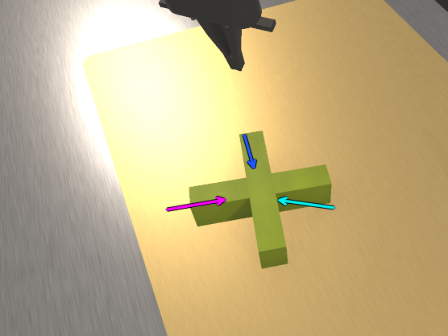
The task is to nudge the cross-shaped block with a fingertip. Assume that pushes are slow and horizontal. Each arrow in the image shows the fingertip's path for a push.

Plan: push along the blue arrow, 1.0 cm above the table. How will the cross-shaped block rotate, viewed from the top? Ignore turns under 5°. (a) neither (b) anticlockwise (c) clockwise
a
